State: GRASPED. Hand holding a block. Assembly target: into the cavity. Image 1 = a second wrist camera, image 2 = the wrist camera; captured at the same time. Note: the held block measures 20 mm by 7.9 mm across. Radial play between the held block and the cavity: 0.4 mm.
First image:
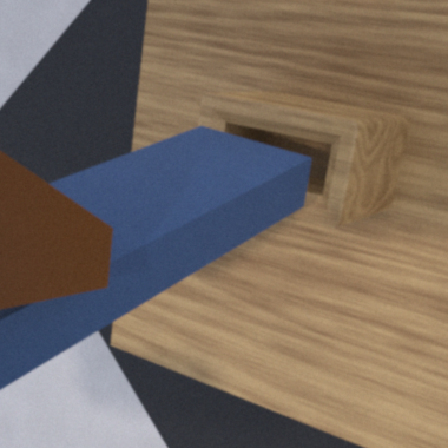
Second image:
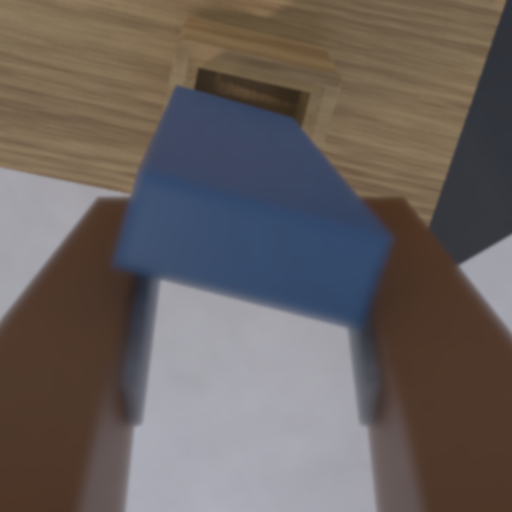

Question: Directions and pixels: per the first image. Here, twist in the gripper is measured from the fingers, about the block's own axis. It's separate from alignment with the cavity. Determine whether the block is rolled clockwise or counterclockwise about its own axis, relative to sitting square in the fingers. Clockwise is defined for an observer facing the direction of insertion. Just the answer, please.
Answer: Clockwise

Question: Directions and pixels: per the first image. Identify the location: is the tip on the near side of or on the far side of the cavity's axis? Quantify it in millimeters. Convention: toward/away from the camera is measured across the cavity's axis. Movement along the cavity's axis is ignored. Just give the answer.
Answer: 3.7 mm to the near side

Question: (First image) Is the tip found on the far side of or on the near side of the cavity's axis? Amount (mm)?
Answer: 3.7 mm to the near side

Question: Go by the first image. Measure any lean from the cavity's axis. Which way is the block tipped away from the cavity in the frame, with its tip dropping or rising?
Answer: rising

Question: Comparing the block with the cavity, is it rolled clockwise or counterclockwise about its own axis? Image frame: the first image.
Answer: Clockwise

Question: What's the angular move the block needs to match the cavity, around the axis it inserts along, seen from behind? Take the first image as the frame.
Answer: 3 degrees counterclockwise

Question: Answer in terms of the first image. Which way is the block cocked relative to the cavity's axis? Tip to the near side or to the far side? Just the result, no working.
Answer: Near side

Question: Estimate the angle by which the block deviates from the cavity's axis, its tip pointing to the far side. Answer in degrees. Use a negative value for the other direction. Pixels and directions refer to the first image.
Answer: -3
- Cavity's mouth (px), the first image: [267, 158]
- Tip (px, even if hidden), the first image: [254, 163]
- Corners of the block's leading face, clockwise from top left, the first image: [207, 130], [309, 160], [302, 199], [203, 167]
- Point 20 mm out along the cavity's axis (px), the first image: [205, 168]
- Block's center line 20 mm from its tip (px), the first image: [182, 198]
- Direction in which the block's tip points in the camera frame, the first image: [0.58, -0.36, 0.73]
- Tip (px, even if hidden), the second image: [228, 123]
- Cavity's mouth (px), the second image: [249, 105]
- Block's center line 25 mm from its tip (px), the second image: [232, 147]
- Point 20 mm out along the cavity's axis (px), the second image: [251, 139]
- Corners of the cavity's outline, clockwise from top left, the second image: [197, 69], [312, 95], [299, 140], [188, 116]
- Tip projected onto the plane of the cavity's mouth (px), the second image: [228, 105]
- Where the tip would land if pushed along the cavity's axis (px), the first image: [287, 158]

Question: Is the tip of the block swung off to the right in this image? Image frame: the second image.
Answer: No.

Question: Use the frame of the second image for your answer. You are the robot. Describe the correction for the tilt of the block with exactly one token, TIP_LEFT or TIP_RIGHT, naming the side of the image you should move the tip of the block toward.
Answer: TIP_RIGHT

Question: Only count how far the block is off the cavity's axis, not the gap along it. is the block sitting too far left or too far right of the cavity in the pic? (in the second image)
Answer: too far left

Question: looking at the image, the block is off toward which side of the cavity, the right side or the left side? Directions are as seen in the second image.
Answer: the left side
